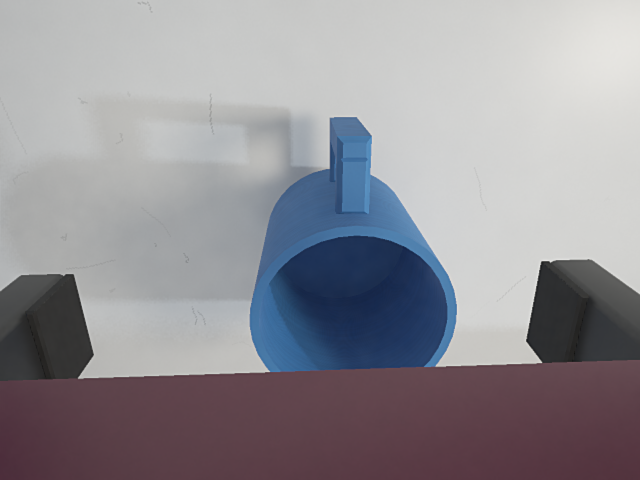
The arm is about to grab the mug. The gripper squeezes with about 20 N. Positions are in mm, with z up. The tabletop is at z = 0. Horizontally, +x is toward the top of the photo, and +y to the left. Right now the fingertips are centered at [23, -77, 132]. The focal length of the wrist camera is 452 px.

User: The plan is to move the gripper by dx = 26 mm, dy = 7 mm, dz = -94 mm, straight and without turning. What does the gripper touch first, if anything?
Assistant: Nothing

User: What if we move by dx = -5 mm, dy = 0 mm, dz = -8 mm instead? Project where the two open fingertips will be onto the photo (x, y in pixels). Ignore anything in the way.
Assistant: [103, 315] and [514, 302]

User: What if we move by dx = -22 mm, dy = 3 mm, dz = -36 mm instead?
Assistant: [137, 315] and [459, 305]

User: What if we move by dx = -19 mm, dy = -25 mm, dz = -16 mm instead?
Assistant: [212, 340] and [580, 329]

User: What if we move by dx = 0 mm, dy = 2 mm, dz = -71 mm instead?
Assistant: [164, 214] and [441, 208]

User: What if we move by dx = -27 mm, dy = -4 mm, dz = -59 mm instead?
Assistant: [180, 293] and [458, 285]

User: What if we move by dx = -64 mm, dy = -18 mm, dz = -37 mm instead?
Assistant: [216, 412] and [503, 402]
